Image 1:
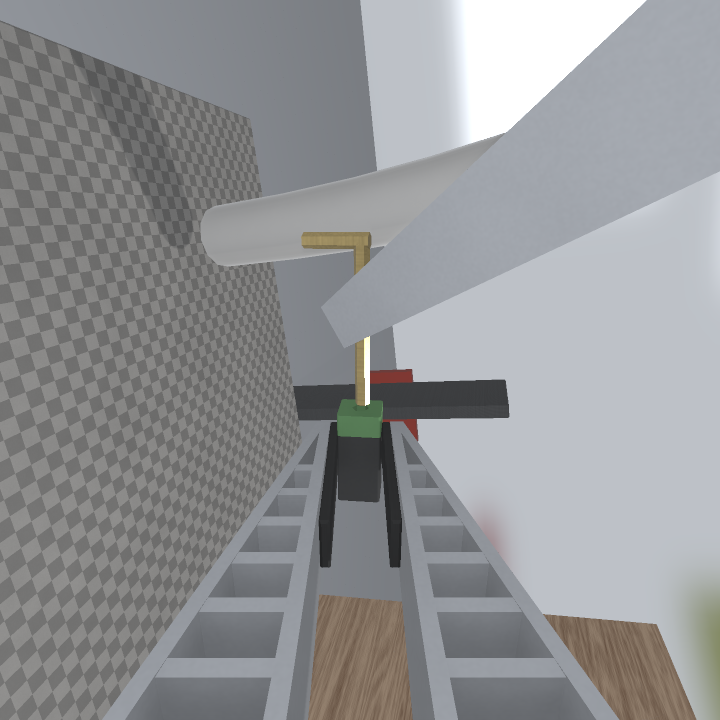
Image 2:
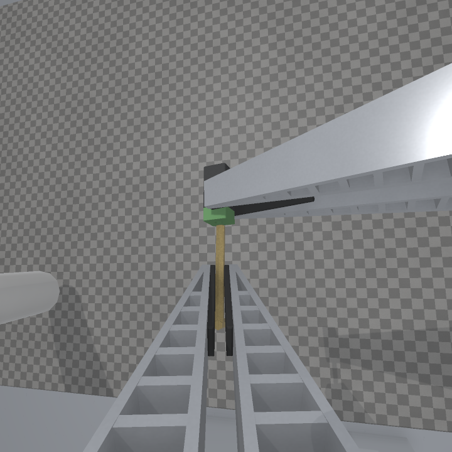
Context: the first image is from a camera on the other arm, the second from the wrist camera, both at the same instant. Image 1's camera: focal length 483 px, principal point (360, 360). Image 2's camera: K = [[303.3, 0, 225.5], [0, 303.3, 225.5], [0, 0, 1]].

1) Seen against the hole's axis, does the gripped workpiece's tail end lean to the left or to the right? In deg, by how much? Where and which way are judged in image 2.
left, 1 degree
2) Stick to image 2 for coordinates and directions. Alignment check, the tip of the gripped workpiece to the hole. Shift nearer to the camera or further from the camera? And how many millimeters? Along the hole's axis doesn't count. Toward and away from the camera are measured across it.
further, 1.0 mm
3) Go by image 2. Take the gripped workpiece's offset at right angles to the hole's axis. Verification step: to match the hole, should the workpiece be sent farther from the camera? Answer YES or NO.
YES
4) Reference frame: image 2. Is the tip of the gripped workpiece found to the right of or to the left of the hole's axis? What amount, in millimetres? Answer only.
right, 0.6 mm
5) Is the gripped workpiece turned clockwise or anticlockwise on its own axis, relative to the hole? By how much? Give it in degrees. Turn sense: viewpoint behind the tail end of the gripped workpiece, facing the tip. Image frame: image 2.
clockwise, 9 degrees
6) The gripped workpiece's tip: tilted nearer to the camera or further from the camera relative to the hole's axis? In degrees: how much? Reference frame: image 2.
nearer, 1 degree
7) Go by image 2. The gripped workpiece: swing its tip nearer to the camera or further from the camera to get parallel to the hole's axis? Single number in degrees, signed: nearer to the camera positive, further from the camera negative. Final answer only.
-1
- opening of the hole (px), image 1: (360, 407)
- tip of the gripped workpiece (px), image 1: (362, 403)
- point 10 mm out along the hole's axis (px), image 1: (360, 370)
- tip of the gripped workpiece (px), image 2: (220, 225)
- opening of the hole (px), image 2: (219, 222)
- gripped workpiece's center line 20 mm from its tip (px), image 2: (220, 274)
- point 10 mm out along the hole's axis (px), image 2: (219, 246)
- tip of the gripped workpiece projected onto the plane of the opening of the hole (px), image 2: (220, 221)
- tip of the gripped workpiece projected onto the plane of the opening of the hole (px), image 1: (362, 409)
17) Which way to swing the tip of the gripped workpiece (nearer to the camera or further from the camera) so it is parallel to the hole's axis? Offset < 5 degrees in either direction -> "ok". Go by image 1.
ok
